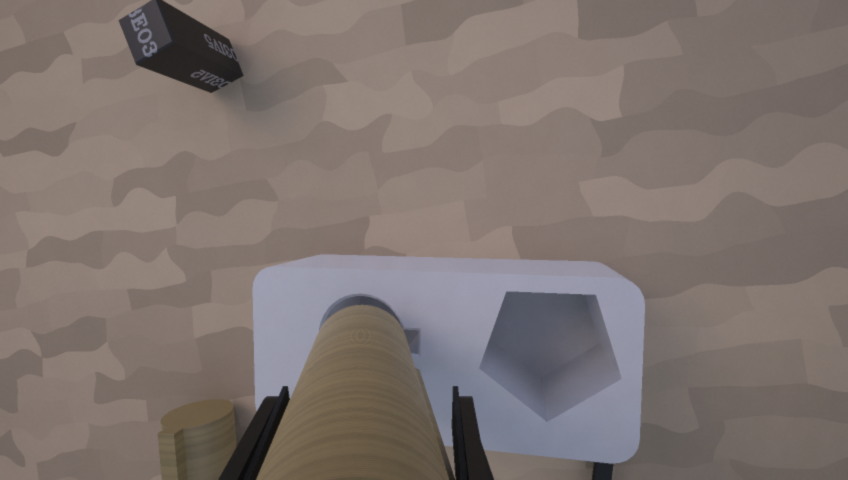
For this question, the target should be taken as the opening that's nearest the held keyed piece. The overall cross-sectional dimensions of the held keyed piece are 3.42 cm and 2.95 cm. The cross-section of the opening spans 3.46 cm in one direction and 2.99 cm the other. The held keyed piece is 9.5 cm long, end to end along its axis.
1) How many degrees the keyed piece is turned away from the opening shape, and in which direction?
31° clockwise

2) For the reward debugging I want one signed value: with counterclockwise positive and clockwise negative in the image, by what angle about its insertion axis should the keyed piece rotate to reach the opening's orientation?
31°

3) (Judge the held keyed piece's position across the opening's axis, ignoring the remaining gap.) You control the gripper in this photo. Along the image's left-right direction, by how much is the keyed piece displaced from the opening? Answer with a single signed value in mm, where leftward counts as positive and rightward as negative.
-4 mm

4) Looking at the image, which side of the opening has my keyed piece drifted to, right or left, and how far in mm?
Right, 4 mm

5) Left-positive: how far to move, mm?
4 mm

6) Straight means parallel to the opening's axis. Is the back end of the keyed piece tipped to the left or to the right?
right

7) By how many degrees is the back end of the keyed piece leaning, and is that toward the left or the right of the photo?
18°, toward the right.
